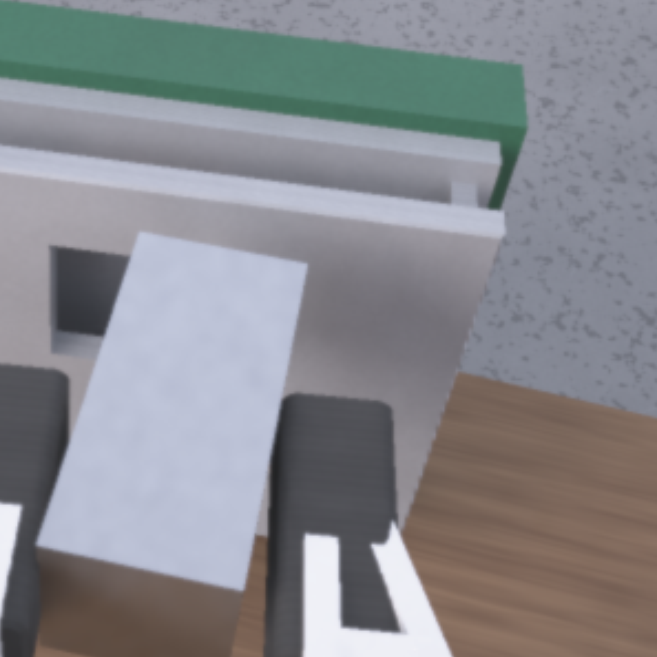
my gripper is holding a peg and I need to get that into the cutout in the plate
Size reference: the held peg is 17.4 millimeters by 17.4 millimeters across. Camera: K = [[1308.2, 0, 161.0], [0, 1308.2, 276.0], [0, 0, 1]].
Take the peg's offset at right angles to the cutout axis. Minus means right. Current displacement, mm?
-9.4 mm

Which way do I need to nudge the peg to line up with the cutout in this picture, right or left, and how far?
Left, 9.4 mm

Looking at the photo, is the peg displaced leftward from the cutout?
No

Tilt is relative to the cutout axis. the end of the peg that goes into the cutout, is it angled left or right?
right

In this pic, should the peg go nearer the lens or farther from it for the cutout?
Farther

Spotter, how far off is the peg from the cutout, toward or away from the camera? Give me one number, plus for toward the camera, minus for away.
+16.6 mm
